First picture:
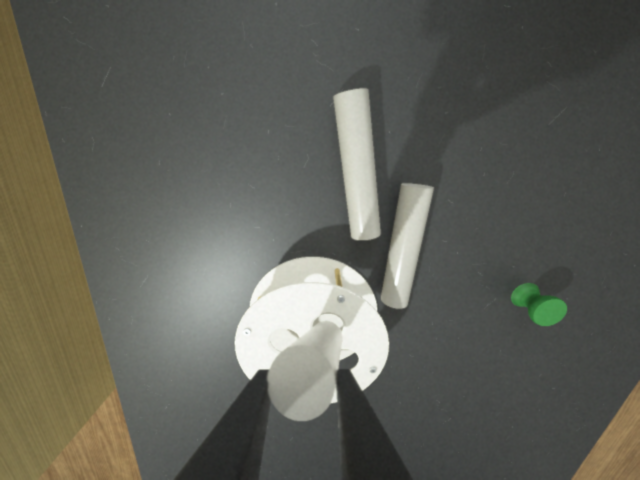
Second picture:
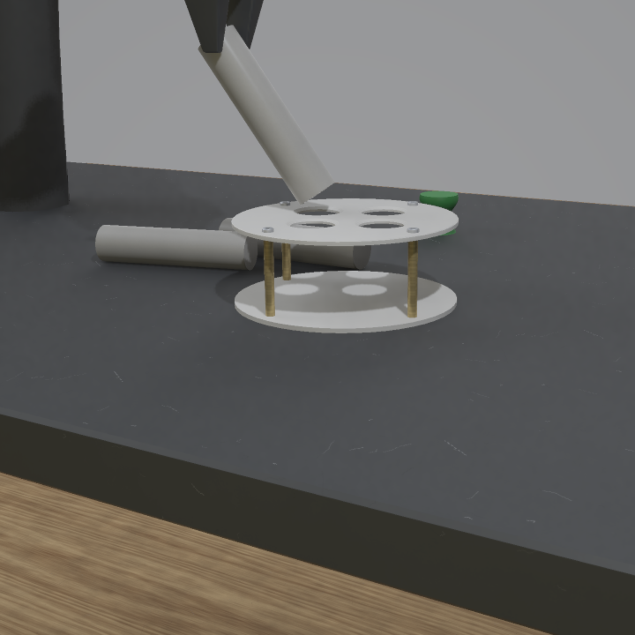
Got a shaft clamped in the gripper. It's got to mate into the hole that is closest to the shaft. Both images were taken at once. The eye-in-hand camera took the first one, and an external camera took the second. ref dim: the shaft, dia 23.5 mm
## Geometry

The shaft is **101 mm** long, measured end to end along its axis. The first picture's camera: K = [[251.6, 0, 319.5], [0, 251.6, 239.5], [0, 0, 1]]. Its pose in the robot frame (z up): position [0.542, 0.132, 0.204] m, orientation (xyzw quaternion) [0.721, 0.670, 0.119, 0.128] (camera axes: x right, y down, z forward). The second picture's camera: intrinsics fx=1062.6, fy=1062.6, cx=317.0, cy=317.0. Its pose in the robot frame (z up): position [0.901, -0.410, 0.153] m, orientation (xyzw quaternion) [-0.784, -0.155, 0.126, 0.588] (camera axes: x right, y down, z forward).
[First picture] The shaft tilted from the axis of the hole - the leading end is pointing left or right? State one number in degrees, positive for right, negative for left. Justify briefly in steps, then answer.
Leading end at (326, 337)
50 mm back along its center line: (318, 351)
If it were straight, that would be at (328, 402)
The difference has a component of 8.1 px left
At about 1.85 px/mm, that's 8.1 / 1.85 = 4.4 mm
Its tail end leans asin(4.4 / 50) = 5° that way, so its leading end points right
=> +5
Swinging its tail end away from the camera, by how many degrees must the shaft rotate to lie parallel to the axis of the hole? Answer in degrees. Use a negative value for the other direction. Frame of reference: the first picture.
+34
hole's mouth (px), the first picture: (328, 327)
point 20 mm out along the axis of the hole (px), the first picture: (328, 347)
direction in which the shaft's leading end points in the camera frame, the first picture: [0.11, 0.23, 0.97]
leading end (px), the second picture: (317, 193)
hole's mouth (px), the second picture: (318, 210)
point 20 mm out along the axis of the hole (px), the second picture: (317, 175)
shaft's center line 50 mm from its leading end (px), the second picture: (267, 117)
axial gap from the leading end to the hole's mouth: 9.8 mm
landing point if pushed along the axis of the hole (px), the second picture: (318, 211)
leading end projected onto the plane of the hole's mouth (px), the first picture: (326, 328)
